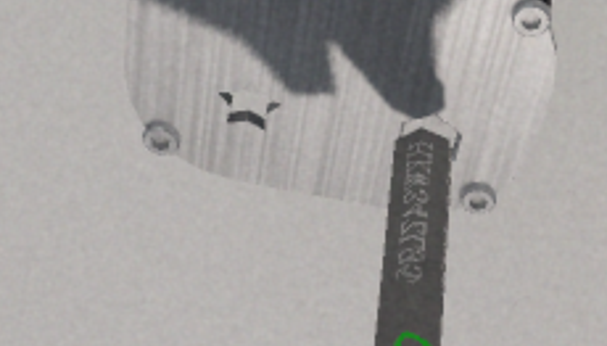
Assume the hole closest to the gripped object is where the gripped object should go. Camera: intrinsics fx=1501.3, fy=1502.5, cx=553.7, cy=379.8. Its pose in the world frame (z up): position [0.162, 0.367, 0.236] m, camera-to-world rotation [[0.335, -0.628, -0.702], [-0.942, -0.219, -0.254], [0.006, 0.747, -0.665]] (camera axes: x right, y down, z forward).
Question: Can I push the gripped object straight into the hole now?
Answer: No. Roll the gripped object 15° clockwise, as seen from its back end. Move the gripped object 0.6 mm to the right and 5.6 mm away from the viewer. Then push it straight in.
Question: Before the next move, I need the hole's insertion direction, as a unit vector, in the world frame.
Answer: [0.00, 0.00, -1.00]
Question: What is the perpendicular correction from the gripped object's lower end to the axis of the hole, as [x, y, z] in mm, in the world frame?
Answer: [-5.4, -1.8, 0.0]
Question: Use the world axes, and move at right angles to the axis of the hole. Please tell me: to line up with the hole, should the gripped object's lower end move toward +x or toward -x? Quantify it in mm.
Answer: -x, 5.4 mm
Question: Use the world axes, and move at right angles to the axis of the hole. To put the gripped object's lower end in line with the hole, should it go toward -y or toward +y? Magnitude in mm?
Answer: -y, 1.8 mm
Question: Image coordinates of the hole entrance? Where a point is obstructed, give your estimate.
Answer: [429, 141]
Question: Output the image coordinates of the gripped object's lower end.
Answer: [423, 152]
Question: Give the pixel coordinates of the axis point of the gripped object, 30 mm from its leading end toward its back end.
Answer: [410, 320]
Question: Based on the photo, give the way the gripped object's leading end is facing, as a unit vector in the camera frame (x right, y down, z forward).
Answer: [-0.01, -0.75, 0.67]
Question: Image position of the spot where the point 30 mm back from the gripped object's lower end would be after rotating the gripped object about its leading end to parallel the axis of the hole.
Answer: [410, 320]
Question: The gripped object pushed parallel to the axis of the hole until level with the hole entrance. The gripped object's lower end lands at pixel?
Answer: [427, 108]
